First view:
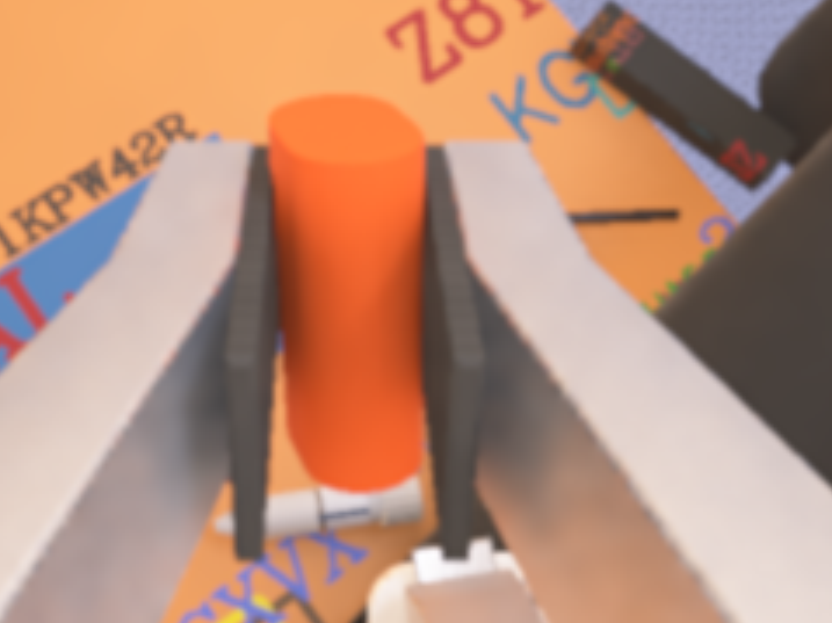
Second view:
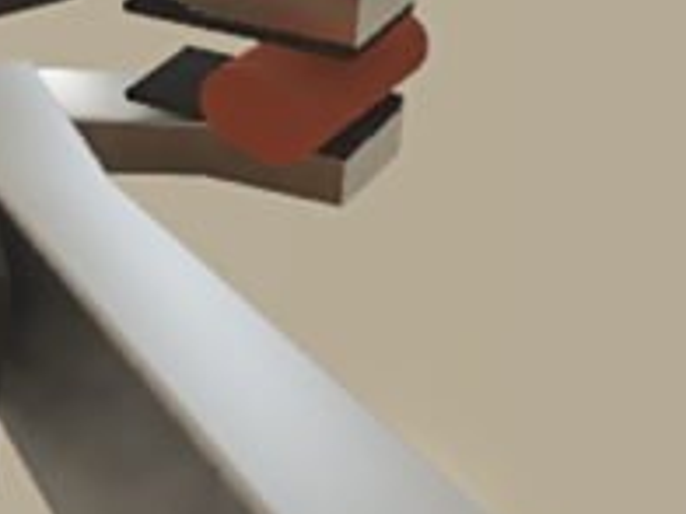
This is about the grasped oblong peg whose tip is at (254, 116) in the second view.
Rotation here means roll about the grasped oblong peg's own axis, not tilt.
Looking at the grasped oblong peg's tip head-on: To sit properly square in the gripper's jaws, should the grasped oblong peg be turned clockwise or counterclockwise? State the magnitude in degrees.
counterclockwise, 17.7°

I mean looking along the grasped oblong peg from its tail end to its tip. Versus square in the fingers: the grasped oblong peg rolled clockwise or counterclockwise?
counterclockwise

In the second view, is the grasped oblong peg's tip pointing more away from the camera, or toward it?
toward

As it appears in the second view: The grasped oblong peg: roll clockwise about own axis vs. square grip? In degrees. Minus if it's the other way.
17.7

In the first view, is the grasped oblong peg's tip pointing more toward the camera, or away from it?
away

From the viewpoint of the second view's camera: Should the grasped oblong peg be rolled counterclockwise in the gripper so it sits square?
yes
